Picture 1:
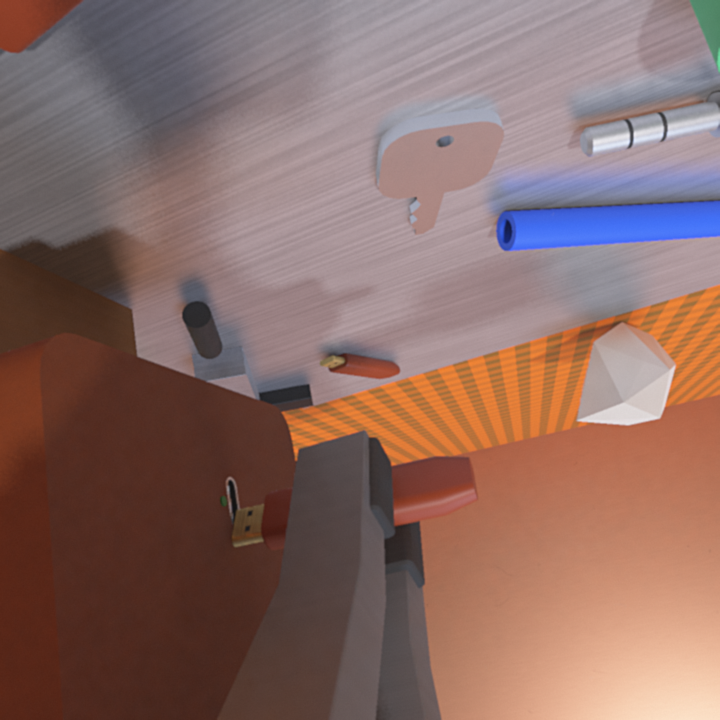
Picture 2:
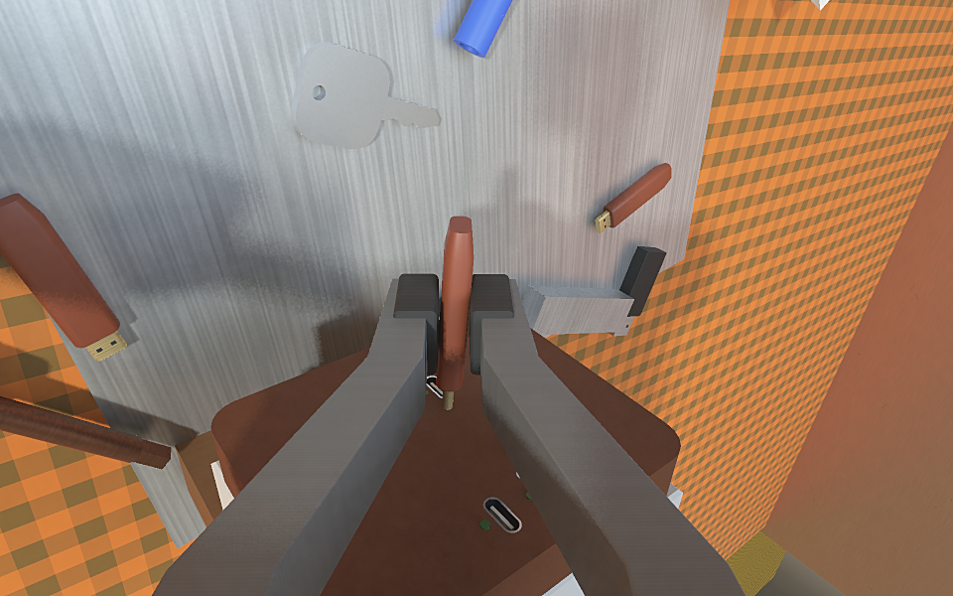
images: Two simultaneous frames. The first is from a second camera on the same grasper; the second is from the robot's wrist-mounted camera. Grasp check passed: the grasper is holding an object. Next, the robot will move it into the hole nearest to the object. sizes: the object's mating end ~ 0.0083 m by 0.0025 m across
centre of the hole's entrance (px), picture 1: (233, 501)
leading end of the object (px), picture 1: (235, 528)
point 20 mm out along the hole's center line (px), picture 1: (326, 479)
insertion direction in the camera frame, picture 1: [-0.93, 0.26, 0.24]
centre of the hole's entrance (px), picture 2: (438, 387)
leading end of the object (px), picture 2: (447, 399)
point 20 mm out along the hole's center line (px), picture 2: (439, 321)
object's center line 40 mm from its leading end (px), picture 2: (458, 255)
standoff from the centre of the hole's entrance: 0 mm
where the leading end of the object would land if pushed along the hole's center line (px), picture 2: (447, 400)
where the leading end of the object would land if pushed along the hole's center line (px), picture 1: (234, 528)
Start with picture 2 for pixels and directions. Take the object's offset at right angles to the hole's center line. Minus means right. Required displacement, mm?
2 mm
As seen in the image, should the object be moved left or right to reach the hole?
Left
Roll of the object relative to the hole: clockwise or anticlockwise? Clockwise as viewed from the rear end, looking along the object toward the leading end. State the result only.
clockwise
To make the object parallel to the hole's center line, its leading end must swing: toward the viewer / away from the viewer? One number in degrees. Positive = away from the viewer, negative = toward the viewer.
1
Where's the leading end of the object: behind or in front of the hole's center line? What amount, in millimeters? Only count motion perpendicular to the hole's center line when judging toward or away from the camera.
in front, 5 mm
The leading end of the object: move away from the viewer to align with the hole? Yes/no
yes
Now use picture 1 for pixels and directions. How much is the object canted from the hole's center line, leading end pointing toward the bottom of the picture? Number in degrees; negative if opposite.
-1
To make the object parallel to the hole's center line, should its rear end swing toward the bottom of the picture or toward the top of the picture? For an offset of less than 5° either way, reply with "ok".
ok
